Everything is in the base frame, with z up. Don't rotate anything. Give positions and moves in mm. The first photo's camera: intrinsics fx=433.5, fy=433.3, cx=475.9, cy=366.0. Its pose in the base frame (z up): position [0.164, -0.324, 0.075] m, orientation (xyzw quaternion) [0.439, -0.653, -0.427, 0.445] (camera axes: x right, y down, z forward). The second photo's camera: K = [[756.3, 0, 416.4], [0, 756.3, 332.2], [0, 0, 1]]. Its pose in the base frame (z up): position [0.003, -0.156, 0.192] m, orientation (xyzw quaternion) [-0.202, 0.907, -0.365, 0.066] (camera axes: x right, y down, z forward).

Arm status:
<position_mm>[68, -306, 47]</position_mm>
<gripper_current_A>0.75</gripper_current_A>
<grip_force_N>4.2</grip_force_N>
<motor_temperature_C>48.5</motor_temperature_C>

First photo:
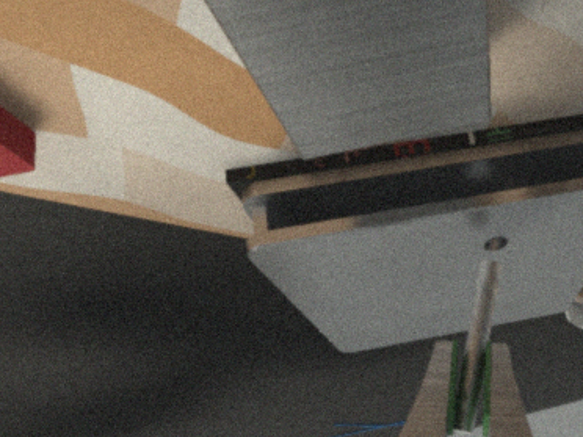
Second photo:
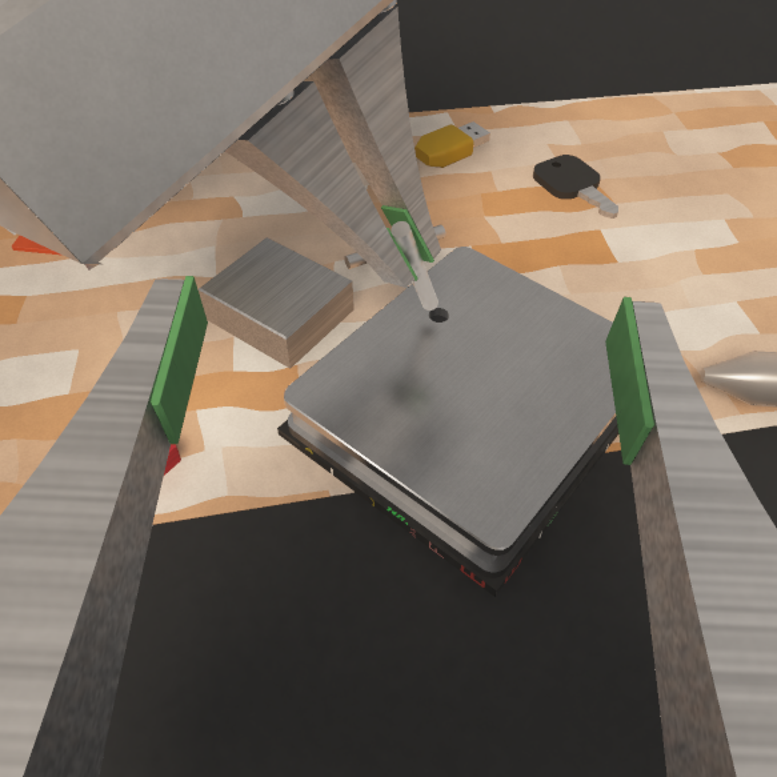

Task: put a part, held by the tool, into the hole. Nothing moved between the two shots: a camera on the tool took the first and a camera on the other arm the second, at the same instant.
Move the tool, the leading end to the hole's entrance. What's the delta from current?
[-2, -2, -6]
